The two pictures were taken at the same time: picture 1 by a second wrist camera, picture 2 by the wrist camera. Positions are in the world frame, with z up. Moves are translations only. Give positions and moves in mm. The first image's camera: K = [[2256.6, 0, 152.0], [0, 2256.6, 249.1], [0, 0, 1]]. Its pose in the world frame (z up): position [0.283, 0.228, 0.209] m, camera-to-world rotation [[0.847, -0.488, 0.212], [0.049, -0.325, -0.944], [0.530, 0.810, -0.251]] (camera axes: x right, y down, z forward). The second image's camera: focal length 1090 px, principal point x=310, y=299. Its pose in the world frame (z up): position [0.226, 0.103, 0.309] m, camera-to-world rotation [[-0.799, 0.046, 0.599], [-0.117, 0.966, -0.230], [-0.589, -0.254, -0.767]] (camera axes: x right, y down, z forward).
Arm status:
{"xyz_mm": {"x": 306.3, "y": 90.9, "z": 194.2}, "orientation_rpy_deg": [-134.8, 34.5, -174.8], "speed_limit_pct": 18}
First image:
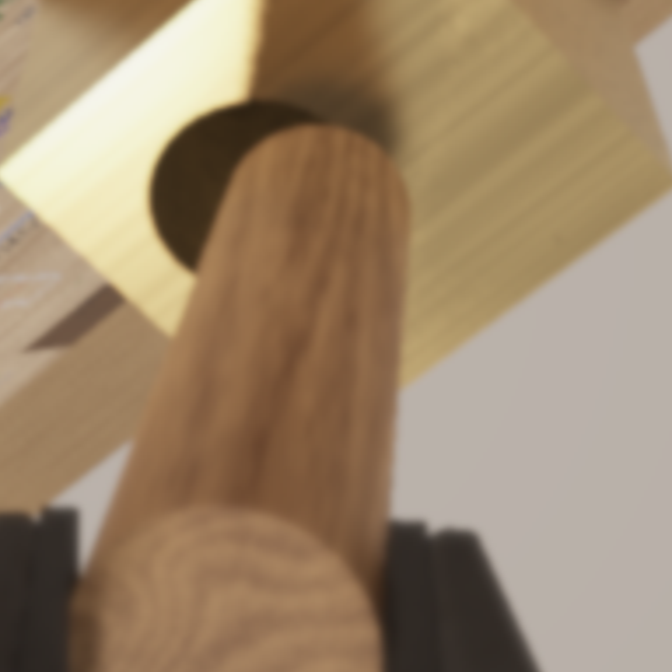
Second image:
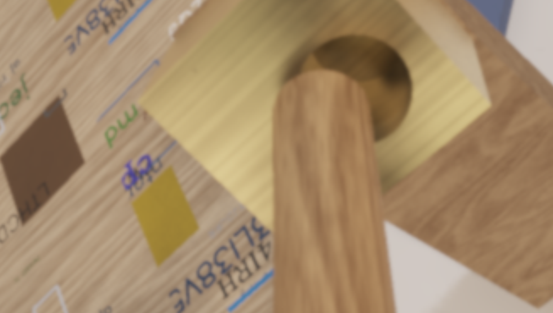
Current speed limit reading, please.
18%

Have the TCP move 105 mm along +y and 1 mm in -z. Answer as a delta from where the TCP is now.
{"x": 0.0, "y": 105.0, "z": -1.0}
